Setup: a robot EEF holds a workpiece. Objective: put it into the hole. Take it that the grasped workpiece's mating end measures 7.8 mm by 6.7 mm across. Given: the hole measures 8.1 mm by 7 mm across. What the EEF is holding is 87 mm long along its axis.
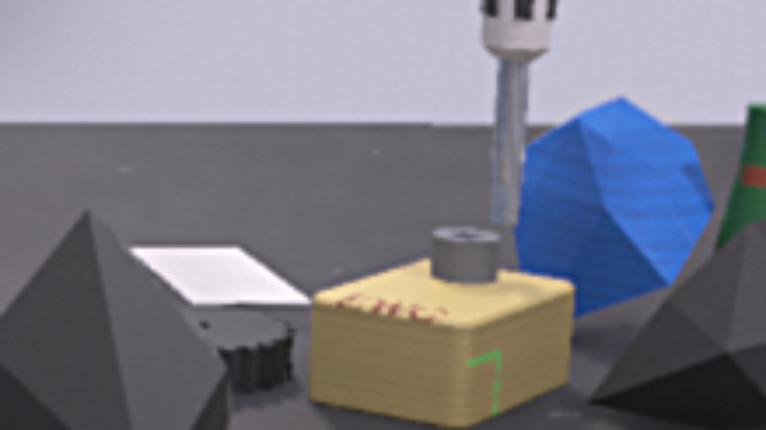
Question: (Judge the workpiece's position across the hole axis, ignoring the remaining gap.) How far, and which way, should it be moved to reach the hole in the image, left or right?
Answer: 8 mm left

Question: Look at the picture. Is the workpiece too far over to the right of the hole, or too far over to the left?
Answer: right
